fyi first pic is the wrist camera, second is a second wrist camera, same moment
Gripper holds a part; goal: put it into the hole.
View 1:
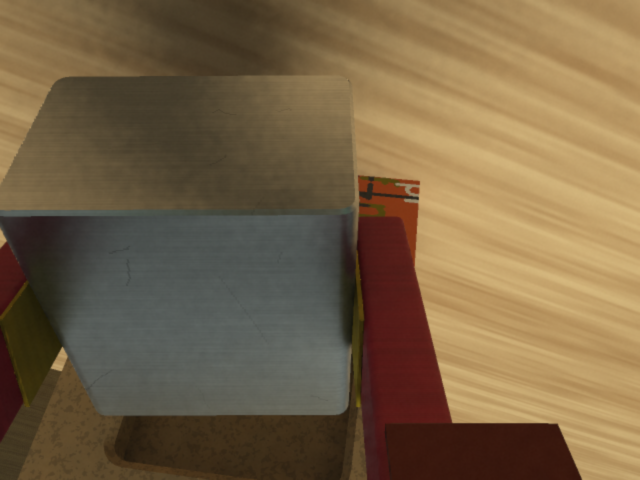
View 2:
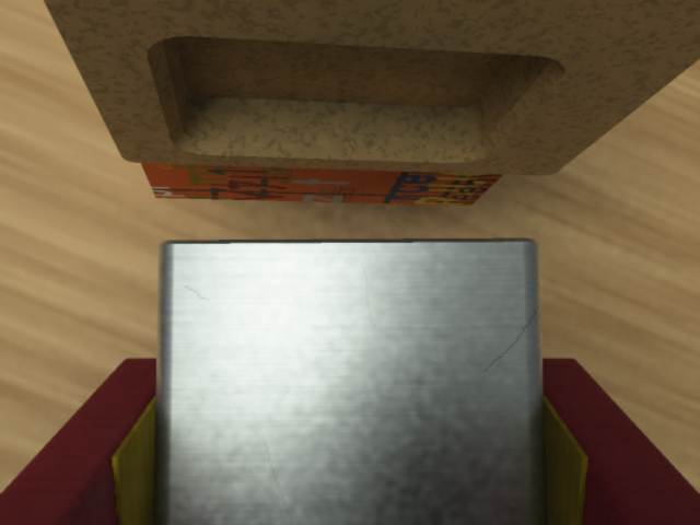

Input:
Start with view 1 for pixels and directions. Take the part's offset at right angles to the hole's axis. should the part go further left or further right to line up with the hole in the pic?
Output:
further left
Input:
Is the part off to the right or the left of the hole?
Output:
It's off to the right.
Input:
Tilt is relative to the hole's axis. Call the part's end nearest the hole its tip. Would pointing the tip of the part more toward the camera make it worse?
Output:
Yes
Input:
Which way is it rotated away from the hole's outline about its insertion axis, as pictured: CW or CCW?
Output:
CCW
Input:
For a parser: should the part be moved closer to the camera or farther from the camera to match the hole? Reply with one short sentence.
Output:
It should be moved closer to the camera.
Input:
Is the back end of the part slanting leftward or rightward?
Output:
It slants rightward.
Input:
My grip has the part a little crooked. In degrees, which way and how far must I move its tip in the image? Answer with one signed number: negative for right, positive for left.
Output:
-3°
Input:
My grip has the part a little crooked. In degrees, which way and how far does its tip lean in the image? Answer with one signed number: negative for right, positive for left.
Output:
3°
